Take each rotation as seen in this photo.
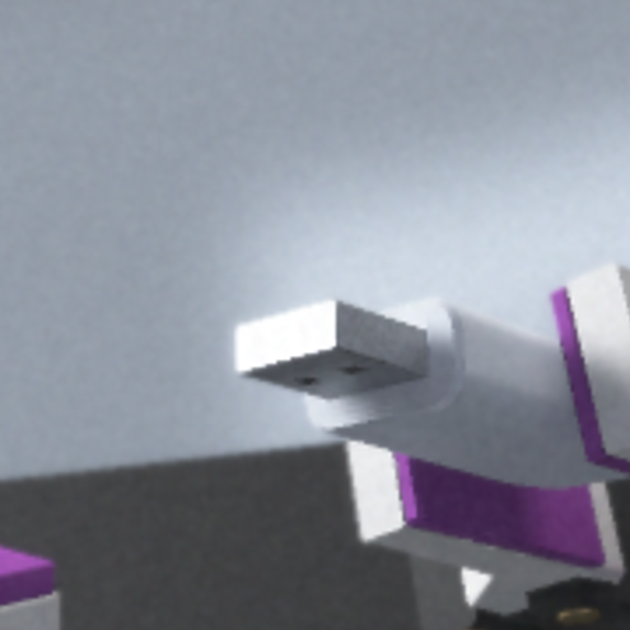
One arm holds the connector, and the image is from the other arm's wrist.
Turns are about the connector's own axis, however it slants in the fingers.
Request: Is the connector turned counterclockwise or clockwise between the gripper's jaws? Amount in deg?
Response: 8.8° clockwise
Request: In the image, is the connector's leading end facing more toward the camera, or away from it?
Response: Toward
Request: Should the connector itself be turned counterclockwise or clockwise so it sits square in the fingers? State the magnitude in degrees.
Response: 8.8° counterclockwise
